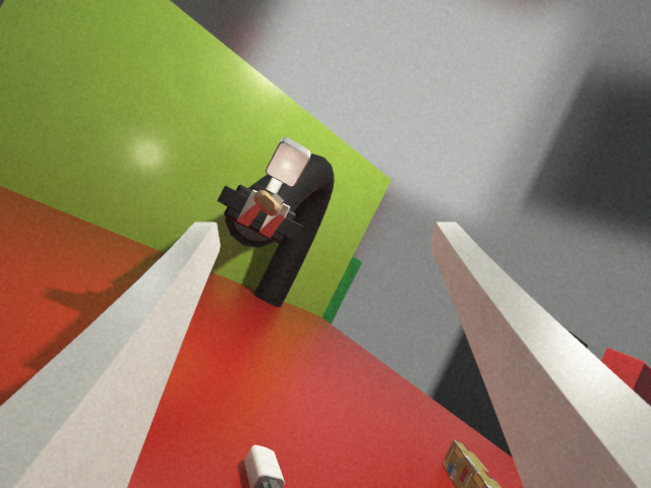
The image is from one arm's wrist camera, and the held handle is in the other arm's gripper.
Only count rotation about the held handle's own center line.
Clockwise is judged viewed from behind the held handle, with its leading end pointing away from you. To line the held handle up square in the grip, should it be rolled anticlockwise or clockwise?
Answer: Clockwise
